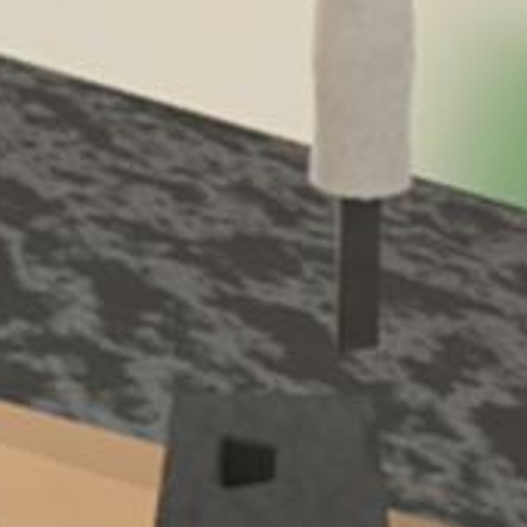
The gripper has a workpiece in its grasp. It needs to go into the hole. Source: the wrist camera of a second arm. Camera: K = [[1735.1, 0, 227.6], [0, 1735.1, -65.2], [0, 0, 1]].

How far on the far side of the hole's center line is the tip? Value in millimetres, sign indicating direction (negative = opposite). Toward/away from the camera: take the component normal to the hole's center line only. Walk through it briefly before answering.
Tip at (356, 335), hole at (247, 461)
Gap along the axis ≈ 6.2 mm
Pushed straight in, it lands at (355, 413)
Its miss has a component of 49.4 px further from the camera
Scale that way ≈ 5.92 px/mm
Offset = 49.4 / 5.92 = 8.3 mm
Final answer: 8.3
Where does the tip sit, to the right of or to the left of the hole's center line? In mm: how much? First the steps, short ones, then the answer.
Tip at (356, 335), hole at (247, 461)
Gap along the axis ≈ 6.2 mm
Pushed straight in, it lands at (355, 413)
Its miss has a component of 107.3 px to the right
Scale that way ≈ 13.57 px/mm
Offset = 107.3 / 13.57 = 7.9 mm
Final answer: right, 7.9 mm
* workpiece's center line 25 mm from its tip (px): (364, 10)
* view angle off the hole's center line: 64°
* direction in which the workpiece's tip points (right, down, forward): [-0.01, 0.99, 0.15]
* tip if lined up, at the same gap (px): (248, 378)
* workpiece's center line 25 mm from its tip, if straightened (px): (359, 10)
